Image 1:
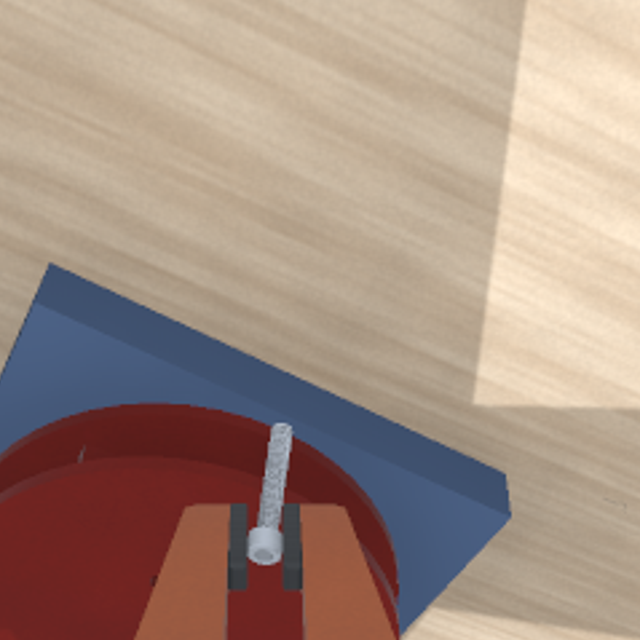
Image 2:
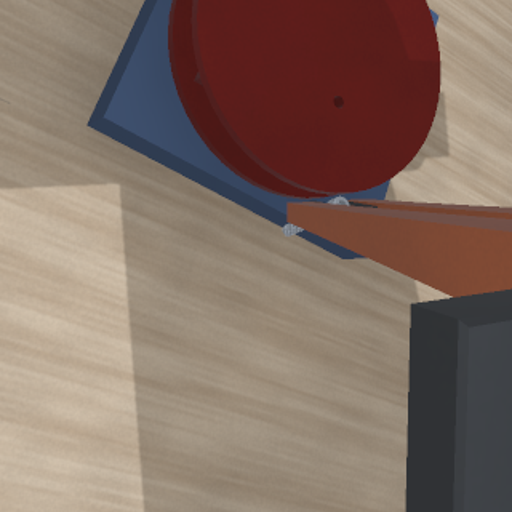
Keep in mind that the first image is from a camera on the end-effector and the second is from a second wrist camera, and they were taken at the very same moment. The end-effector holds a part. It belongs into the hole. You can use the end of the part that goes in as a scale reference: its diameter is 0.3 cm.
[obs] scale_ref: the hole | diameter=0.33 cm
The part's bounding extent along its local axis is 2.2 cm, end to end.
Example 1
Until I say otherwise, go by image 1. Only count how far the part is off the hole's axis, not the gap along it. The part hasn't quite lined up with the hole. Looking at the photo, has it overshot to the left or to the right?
It has overshot to the right.
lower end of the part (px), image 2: x=287, y=230
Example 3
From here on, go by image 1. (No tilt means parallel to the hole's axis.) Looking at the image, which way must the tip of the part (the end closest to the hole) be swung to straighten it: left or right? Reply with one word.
left
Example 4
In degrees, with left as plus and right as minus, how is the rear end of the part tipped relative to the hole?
+2°
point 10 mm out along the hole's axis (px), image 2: x=362, y=94
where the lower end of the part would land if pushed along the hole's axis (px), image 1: x=282, y=427
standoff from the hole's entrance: 0 mm
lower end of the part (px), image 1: x=282, y=429
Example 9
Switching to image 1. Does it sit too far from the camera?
No.
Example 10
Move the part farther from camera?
Yes
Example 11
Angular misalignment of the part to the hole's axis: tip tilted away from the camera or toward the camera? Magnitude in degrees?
toward, 12 degrees
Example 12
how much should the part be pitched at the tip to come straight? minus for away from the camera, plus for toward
-12°
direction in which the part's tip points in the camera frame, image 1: [0.12, -0.82, 0.56]
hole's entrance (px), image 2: x=338, y=101
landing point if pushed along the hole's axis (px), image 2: x=286, y=230
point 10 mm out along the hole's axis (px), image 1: x=151, y=628
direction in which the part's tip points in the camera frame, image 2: [-0.62, 0.32, 0.72]
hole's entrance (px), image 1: x=159, y=582
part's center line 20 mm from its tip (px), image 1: x=264, y=545
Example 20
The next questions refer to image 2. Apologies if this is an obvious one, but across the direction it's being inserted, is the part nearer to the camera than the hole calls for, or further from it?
nearer
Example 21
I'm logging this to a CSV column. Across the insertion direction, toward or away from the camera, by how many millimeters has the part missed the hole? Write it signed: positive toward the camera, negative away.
25
